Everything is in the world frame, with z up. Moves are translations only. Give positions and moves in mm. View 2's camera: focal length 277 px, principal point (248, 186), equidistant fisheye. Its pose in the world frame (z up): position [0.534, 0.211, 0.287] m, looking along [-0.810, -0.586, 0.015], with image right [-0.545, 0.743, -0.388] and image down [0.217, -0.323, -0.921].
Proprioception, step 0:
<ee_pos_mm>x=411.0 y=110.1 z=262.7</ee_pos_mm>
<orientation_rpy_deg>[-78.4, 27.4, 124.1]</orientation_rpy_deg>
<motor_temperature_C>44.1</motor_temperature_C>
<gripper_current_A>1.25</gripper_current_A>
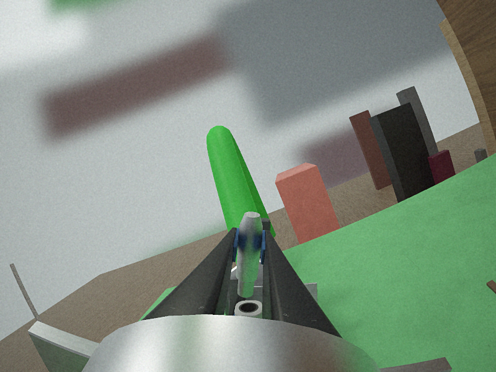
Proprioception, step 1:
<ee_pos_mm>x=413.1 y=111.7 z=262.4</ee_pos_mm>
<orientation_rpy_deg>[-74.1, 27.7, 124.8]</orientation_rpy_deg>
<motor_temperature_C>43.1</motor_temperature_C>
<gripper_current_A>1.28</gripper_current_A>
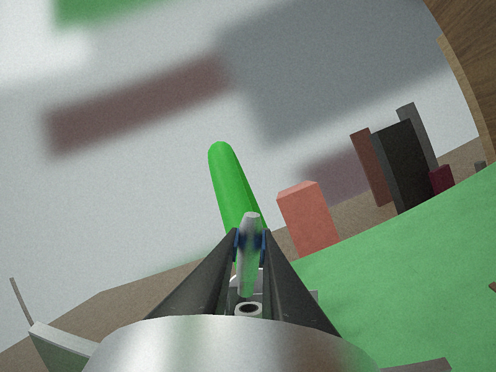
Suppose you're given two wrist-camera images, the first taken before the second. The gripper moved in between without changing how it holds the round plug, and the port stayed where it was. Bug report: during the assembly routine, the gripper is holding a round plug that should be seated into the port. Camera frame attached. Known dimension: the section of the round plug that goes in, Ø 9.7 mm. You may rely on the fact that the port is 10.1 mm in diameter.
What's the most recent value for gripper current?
1.28 A
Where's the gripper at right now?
x=413.1 y=111.7 z=262.4
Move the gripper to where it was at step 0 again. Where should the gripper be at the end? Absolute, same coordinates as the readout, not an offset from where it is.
x=411.0 y=110.1 z=262.7
